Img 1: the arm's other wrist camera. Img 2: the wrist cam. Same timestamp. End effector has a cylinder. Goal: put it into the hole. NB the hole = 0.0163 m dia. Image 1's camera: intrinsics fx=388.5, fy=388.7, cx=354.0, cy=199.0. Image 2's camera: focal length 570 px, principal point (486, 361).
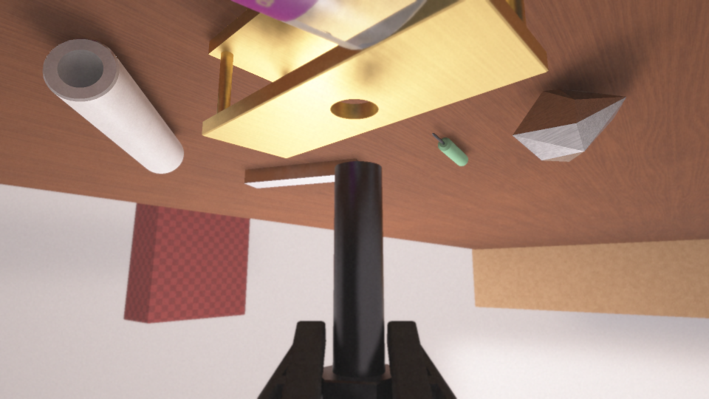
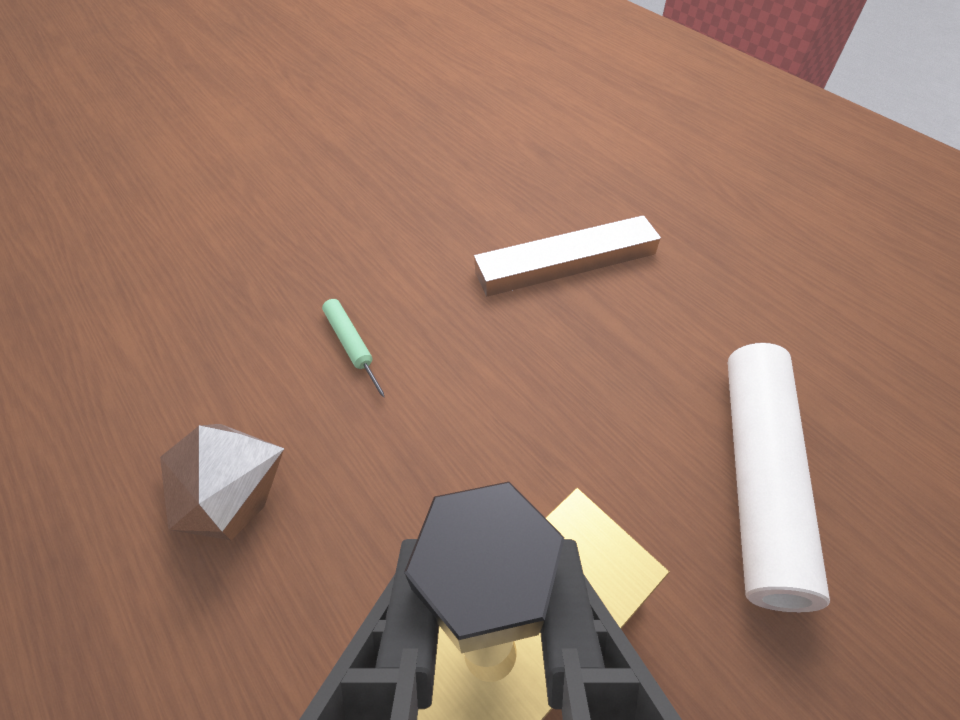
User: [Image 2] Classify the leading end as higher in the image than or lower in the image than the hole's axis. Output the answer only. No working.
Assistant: higher

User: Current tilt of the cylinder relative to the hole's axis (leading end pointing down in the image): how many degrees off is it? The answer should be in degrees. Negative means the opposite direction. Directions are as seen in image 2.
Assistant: -1

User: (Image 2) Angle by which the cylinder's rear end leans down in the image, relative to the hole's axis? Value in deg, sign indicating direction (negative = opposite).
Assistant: +1
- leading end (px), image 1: (358, 168)
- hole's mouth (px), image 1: (354, 109)
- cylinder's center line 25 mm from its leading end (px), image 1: (358, 245)
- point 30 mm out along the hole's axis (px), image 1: (354, 197)
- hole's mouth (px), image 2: (490, 652)
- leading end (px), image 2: (486, 636)
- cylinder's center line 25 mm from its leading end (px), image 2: (486, 616)
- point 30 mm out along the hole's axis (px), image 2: (490, 631)
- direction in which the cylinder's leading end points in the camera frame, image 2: [0.00, 0.58, 0.81]
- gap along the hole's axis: 20 mm
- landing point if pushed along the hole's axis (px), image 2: (486, 649)
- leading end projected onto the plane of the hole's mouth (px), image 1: (358, 110)
